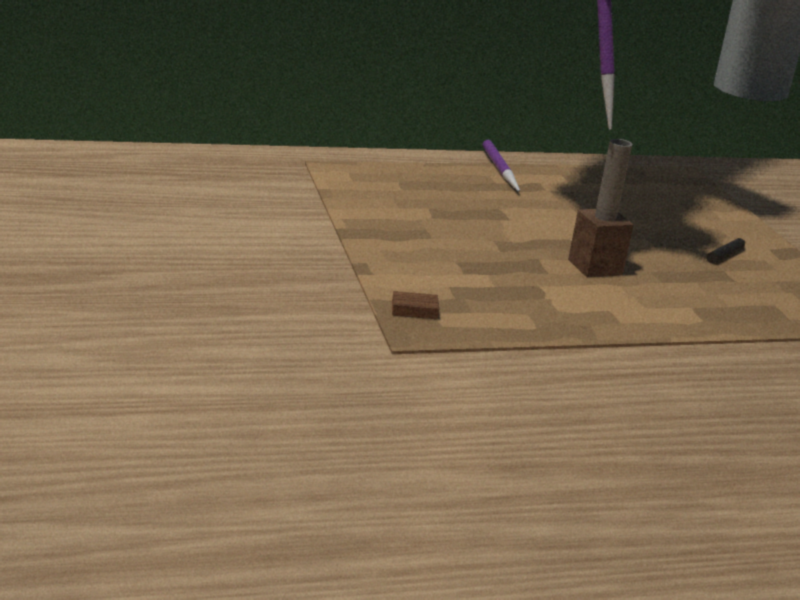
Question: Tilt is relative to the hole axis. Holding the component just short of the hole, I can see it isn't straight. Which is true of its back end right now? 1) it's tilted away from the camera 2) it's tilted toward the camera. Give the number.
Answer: 1
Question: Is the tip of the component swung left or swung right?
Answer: It's swung right.
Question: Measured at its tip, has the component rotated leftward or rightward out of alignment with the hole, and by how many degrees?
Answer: Rightward, 14°
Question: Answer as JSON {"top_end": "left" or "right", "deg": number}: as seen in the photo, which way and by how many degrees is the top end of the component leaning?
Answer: {"top_end": "left", "deg": 14}
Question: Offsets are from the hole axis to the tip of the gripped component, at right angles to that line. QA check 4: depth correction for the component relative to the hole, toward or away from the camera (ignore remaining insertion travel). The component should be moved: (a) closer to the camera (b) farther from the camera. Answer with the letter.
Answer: b
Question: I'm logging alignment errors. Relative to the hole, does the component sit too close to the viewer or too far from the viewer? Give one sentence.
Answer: It sits too close to the viewer.
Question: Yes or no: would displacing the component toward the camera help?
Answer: No
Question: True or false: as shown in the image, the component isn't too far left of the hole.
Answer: False
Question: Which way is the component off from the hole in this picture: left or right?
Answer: left
